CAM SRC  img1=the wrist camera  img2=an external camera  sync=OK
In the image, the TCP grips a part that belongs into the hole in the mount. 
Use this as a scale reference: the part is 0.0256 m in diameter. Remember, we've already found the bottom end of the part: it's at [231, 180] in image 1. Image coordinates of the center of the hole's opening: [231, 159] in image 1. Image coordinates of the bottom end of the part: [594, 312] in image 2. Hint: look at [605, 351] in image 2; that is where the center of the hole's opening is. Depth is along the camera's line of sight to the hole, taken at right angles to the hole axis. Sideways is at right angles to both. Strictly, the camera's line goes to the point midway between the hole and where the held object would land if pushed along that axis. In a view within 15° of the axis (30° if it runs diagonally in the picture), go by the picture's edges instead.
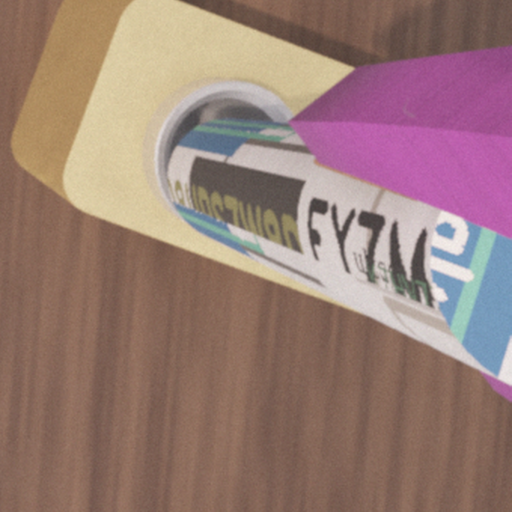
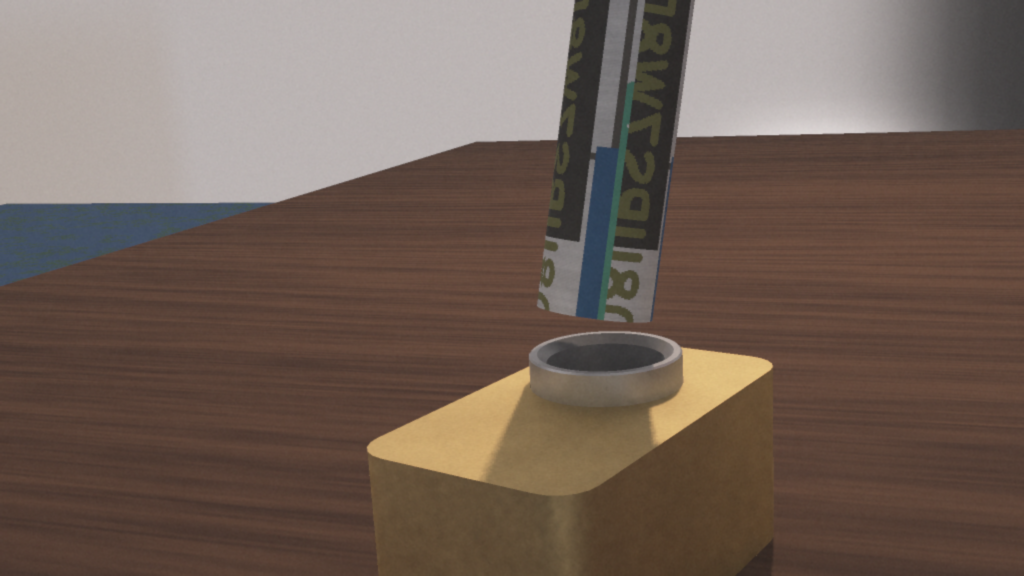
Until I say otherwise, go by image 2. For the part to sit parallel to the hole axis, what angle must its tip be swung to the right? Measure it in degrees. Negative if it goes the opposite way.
10

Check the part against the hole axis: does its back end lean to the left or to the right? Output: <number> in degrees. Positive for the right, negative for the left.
10

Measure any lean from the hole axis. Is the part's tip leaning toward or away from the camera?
It's leaning toward the camera.

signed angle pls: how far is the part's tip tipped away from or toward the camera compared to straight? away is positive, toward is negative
-8°

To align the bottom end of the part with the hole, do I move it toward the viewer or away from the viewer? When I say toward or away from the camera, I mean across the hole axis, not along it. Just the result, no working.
Toward

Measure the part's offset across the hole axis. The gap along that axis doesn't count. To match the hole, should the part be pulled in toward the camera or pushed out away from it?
Pulled in
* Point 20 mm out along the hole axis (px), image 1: [282, 180]
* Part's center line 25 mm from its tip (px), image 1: [276, 192]
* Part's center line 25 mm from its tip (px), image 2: [608, 200]
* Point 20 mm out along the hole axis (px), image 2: [601, 261]
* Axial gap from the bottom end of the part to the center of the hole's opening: 8 mm
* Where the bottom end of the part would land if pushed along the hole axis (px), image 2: [595, 345]
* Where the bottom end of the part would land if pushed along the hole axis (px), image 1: [214, 172]
